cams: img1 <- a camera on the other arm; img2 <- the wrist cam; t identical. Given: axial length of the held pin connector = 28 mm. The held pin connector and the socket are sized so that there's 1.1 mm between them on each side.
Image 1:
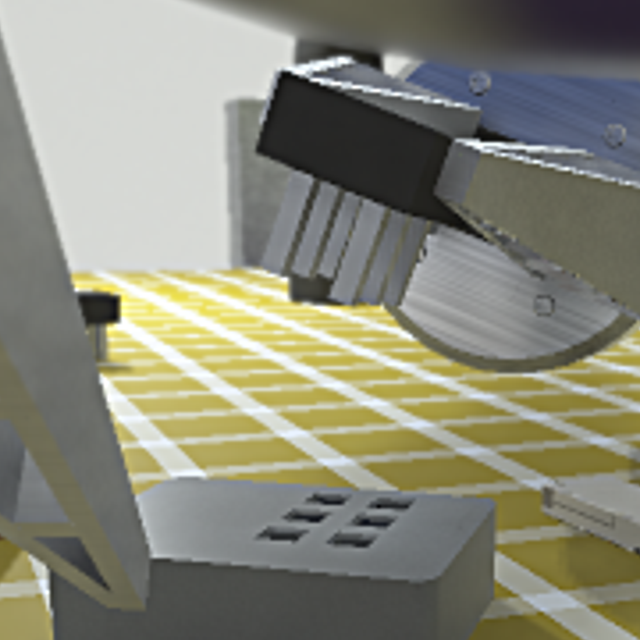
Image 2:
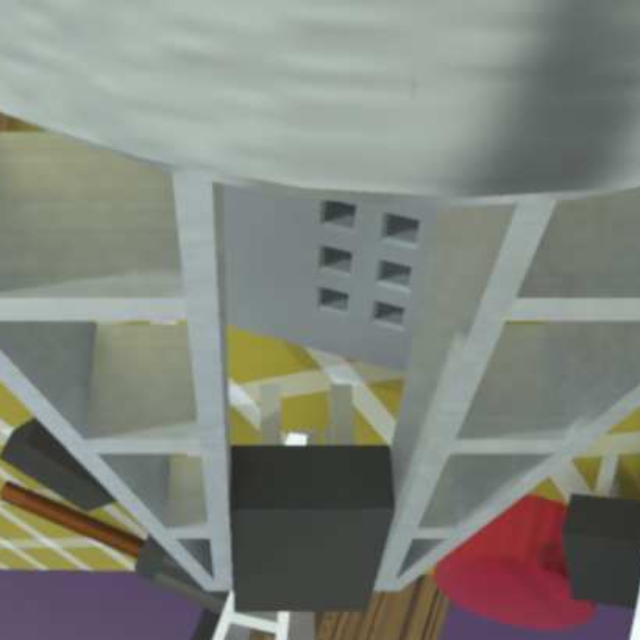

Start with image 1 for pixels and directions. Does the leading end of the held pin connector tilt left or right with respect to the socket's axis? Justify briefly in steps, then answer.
Leading end at (334, 288)
20 mm back along its center line: (377, 166)
If it were straight, that would be at (332, 158)
The difference has a component of 44.7 px right
At about 6.36 px/mm, that's 44.7 / 6.36 = 7.0 mm
Its back end leans asin(7.0 / 20) = 20° that way, so its leading end points left
Final answer: Left
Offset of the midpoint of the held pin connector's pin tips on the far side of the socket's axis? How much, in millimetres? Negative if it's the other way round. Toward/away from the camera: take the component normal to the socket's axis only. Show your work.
Image 1: leading end at (334, 288), socket at (339, 518)
Image 2: leading end at (301, 432), socket at (365, 269)
Let g be the gap along the axis, d the offset away from image 1's camera, and s the offset to the right in image 1
s ≈ -0.5 mm
In image 1 it looks 37.3 mm out along the axis: 0.96 g + 0.26 d = 37.3
In image 2 it looks 30.3 mm out along the axis: 0.76 g - 0.57 d - 0.31 s = 30.3
Solving: g = 39.1 mm, d = -0.8 mm
Final answer: -0.8
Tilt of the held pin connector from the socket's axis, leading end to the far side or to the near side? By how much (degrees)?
Far side, 2°
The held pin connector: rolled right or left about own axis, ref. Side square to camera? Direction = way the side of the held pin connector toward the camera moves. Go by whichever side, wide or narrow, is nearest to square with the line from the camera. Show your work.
Across its leading end, its midline runs from (292, 270) to (377, 306)
Square to the camera, that would run from (288, 270) to (379, 305)
So it's rolled about 18° left
Final answer: Left
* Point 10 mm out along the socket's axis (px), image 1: (338, 461)
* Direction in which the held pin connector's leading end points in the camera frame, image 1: [-0.36, 0.88, 0.30]
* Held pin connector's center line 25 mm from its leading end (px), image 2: (305, 552)
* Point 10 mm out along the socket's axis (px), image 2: (349, 307)
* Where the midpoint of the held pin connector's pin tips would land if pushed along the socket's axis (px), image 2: (364, 272)
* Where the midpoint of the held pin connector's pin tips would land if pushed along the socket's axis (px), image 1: (336, 519)
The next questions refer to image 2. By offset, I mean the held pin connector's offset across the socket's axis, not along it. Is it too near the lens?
No
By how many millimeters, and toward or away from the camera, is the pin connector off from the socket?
1.1 mm away from the camera.
